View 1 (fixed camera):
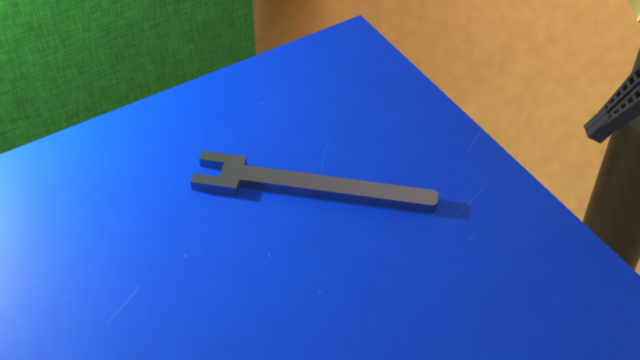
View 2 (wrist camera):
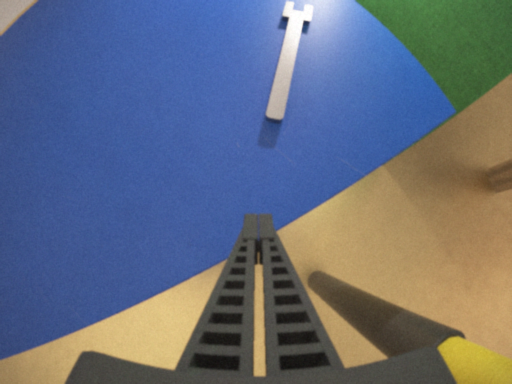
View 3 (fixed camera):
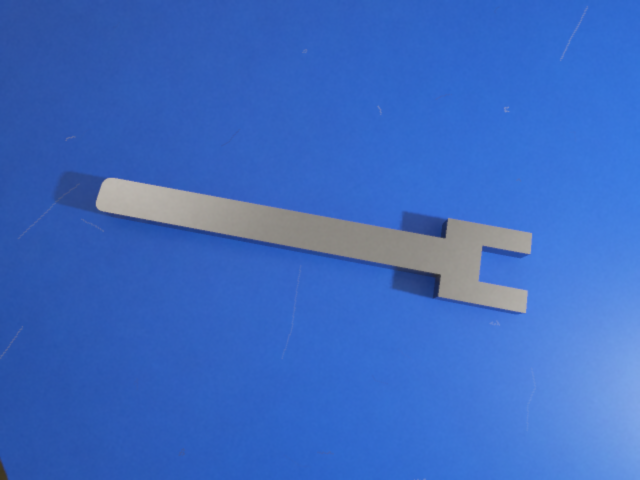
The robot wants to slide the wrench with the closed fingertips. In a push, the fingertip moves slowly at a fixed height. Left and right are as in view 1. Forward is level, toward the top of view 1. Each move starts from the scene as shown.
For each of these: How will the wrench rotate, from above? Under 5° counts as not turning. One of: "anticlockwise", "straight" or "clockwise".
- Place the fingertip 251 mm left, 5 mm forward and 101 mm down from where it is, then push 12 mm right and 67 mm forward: anticlockwise
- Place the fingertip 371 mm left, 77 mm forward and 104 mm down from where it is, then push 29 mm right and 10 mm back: straight
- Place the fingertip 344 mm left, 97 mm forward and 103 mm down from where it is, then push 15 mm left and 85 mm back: anticlockwise
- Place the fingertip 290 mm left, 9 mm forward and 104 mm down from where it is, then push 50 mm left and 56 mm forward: clockwise
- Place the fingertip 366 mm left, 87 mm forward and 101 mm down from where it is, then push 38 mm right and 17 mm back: straight
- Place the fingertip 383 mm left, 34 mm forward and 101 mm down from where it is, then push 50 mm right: straight
